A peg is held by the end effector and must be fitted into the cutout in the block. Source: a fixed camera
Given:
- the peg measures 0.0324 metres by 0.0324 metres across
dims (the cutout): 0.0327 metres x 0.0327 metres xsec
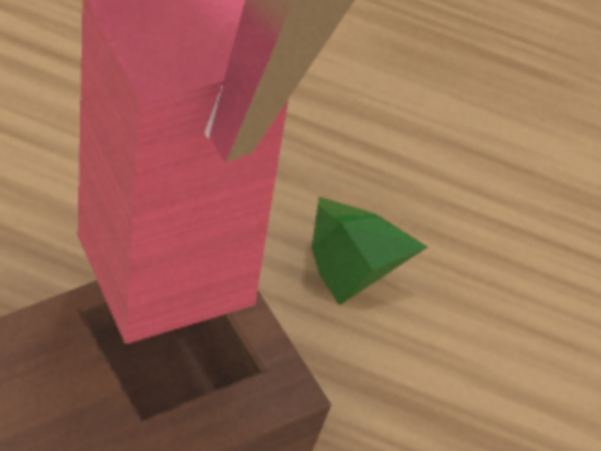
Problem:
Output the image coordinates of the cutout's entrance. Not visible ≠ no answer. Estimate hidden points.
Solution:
(170,339)
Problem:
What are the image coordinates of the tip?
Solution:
(165,269)
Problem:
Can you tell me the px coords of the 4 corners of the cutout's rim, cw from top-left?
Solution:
(80,310), (196,265), (262,369), (143,418)
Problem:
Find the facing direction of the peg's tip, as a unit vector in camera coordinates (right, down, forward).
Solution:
[0.01, 0.59, 0.81]
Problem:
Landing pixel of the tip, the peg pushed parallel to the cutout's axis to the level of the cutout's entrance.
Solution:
(154,314)
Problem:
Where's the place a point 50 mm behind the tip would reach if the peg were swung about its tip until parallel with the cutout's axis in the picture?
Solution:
(194,143)
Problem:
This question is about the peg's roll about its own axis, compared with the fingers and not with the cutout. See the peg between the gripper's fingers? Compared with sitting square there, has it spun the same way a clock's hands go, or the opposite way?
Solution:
It has spun the same way as a clock's hands, by 7°.
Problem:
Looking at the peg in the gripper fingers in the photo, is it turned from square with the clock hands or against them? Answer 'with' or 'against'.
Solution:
with
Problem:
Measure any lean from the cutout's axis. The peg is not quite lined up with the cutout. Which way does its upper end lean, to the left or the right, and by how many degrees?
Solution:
To the left, 4°
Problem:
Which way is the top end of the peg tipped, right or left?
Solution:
It's tipped left.
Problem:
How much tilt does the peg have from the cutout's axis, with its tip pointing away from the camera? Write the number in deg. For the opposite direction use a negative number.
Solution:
0
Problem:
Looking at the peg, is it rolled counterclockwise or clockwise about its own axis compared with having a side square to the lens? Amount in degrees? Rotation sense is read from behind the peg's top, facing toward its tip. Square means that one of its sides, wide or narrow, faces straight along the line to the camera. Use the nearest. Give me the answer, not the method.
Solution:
Counterclockwise, 26°
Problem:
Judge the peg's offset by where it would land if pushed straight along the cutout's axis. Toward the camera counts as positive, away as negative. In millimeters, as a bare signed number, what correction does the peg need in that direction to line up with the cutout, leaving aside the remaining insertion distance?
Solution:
6.0
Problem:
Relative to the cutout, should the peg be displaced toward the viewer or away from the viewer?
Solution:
Toward the viewer
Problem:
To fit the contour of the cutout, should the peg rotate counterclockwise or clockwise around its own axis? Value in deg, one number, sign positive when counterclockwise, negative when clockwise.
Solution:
7
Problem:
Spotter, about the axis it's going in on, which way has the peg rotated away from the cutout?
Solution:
Clockwise
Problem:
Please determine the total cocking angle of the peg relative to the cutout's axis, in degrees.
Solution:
5°
